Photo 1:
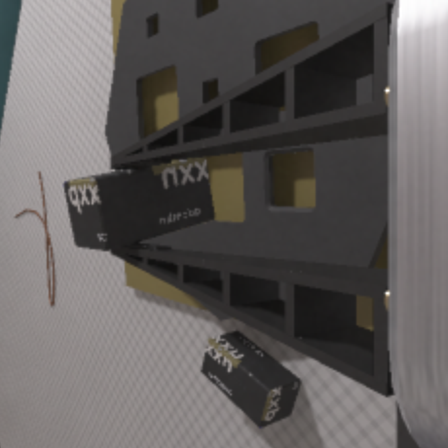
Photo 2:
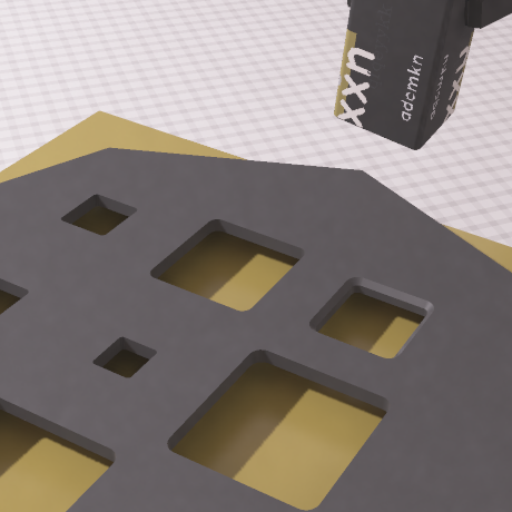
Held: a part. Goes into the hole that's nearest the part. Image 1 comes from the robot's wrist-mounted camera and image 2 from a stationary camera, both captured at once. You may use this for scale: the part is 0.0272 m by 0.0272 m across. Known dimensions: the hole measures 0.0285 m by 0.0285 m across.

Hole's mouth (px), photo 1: (288, 180)
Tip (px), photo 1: (190, 188)
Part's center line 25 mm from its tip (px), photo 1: (143, 200)
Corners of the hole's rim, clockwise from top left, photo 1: (266, 154), (311, 150), (313, 208), (267, 207)
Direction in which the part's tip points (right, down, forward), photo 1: [0.85, -0.21, 0.48]
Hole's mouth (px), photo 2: (372, 315)
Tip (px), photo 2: (394, 114)
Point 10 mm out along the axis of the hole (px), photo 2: (373, 291)
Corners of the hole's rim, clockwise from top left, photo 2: (355, 278), (430, 306), (391, 356), (312, 325)
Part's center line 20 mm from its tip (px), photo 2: (407, 52)
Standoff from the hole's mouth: 70.8 mm
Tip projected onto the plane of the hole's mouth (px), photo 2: (382, 304)
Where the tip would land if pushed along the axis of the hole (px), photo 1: (299, 180)

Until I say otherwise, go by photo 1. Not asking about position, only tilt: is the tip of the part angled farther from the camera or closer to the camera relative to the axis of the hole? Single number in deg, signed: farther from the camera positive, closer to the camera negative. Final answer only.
0

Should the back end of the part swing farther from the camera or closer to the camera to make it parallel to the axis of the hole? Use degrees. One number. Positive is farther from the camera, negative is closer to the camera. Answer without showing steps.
0

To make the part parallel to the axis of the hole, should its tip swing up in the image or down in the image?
Down

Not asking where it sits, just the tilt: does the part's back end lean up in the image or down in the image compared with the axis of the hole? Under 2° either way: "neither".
Down

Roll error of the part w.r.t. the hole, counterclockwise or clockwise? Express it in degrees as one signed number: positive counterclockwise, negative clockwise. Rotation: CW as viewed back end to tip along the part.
2

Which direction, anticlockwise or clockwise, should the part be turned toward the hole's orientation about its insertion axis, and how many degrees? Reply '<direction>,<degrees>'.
clockwise,2

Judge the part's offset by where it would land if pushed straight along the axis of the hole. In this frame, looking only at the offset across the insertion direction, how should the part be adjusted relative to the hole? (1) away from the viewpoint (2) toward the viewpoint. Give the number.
1
